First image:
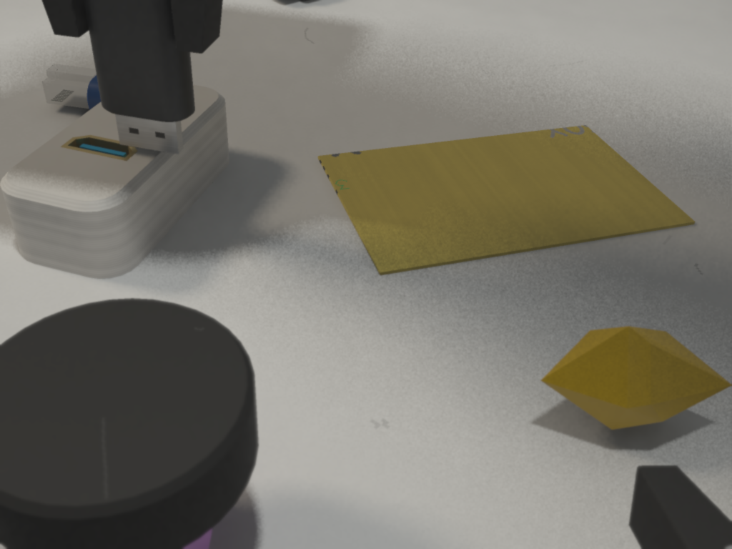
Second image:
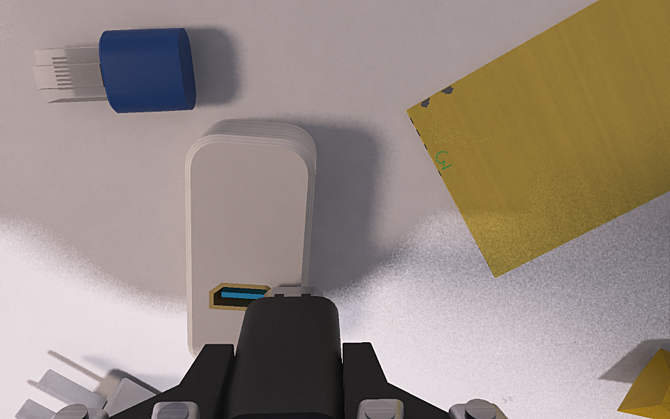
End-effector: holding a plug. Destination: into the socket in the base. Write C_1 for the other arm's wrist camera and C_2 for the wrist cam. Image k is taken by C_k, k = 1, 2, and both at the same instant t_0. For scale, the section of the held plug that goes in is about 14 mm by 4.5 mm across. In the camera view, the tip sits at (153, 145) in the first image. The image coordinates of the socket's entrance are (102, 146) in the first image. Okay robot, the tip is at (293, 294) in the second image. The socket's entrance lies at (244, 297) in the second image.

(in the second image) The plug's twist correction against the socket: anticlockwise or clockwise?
The twist correction is clockwise.
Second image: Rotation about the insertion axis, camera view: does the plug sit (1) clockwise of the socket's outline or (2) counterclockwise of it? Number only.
2
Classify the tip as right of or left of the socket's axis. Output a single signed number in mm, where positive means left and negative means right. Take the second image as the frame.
-11.5
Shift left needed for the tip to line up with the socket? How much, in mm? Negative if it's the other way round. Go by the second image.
11.5
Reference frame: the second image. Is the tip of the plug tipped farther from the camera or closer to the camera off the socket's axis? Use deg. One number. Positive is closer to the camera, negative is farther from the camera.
-0.2
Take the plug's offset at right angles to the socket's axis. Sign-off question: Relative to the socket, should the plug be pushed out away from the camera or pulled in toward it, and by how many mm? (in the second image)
Out away from the camera, 3.9 mm
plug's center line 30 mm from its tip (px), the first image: (136, 13)
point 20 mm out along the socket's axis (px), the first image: (86, 62)
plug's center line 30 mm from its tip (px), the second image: (287, 375)
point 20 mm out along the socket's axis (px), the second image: (230, 346)
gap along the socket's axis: 1.5 mm
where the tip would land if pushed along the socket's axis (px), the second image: (294, 291)
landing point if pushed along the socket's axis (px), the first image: (154, 151)
